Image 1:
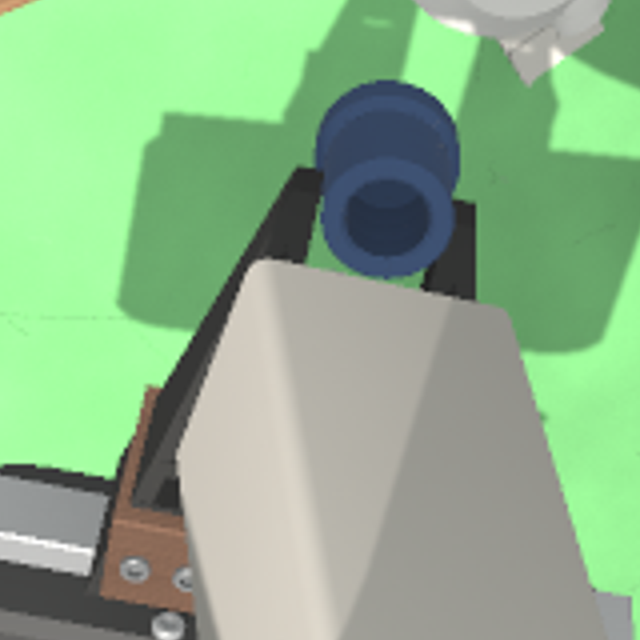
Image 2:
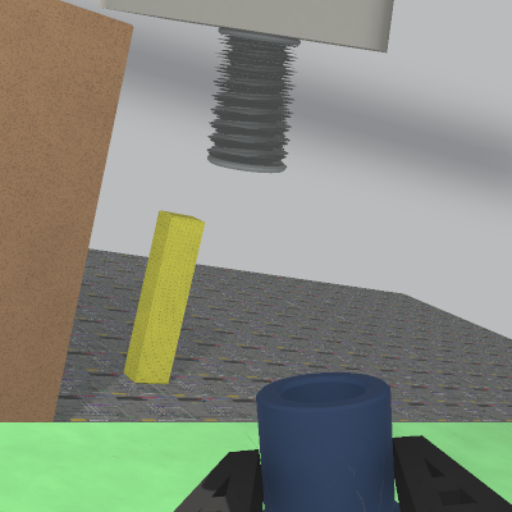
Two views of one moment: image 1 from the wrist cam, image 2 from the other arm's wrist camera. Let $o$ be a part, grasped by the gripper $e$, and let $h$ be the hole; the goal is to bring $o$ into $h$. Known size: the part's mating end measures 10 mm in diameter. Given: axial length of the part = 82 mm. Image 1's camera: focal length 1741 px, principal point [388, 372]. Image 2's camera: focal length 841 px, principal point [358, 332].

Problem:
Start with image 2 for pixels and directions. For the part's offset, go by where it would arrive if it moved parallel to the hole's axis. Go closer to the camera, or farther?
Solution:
Closer.
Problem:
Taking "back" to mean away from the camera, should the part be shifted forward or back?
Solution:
forward
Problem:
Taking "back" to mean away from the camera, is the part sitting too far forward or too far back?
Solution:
too far back
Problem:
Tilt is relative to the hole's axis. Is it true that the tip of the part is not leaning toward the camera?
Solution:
Yes
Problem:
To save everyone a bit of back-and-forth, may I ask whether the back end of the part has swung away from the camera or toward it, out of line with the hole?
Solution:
Toward
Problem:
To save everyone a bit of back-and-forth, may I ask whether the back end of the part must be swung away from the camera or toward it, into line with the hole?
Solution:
Away
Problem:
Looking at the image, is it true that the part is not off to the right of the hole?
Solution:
Yes
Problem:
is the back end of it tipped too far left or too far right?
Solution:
right
